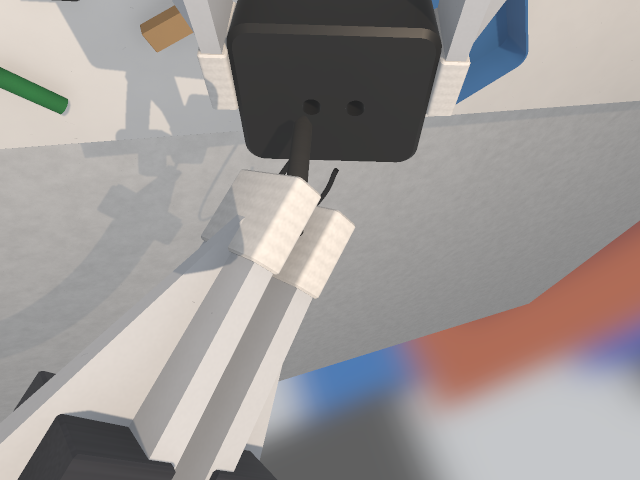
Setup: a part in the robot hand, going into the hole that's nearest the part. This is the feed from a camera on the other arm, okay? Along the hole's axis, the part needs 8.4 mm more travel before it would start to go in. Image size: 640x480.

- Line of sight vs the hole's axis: 38.6°
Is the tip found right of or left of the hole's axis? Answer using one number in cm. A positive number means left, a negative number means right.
0.18
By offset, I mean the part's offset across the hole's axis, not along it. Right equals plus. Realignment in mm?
1.8 mm
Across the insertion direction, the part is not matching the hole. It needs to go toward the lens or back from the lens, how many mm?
Back from the lens, 2.8 mm.
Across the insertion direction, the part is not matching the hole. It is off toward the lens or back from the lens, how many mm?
Toward the lens, 2.8 mm.
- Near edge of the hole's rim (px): (312, 99)
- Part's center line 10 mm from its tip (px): (300, 146)
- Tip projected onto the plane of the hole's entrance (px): (305, 98)
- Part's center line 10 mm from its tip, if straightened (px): (301, 146)
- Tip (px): (303, 119)
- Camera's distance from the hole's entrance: 12.2 cm
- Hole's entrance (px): (311, 107)
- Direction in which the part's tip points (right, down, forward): [0.03, -0.82, 0.57]
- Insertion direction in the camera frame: [0.02, -0.82, 0.57]
